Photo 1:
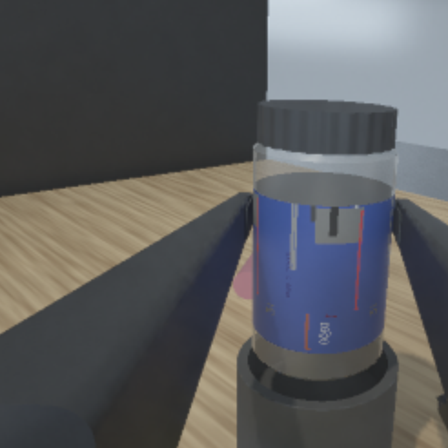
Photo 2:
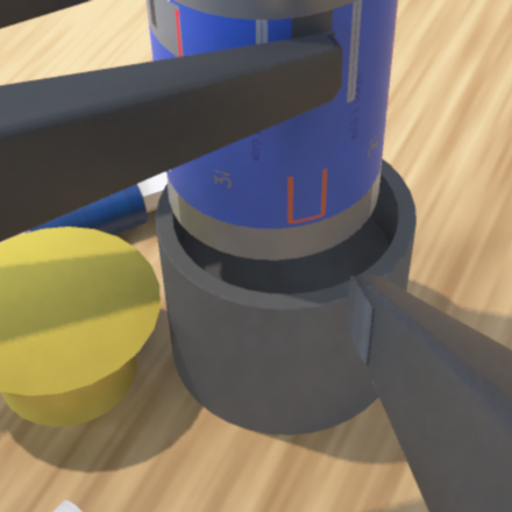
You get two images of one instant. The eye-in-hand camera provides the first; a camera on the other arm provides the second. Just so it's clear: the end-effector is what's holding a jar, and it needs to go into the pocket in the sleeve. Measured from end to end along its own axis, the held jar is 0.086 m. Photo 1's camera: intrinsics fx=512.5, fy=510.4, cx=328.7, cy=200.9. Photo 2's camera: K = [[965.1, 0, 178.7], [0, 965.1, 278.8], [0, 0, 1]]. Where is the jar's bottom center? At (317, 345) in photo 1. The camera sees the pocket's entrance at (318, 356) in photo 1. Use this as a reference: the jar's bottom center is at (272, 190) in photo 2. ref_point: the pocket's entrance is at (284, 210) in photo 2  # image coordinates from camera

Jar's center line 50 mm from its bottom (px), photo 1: (323, 213)
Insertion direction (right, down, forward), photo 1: [-0.04, 0.96, 0.27]
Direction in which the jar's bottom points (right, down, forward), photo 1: [-0.04, 0.96, 0.27]
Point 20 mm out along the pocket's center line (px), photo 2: (284, 142)
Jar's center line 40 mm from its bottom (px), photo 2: (271, 38)
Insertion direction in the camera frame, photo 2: [0.08, 0.67, 0.74]
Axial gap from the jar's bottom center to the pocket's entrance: 6.4 mm
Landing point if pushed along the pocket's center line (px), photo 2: (272, 211)
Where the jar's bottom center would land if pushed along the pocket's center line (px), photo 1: (316, 360)
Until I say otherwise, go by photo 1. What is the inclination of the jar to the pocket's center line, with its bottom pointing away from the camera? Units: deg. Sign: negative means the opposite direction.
0
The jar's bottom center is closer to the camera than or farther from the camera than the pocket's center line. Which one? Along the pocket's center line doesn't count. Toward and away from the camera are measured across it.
Closer
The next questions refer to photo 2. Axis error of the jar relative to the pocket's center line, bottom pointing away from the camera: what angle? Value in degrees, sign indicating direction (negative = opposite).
0
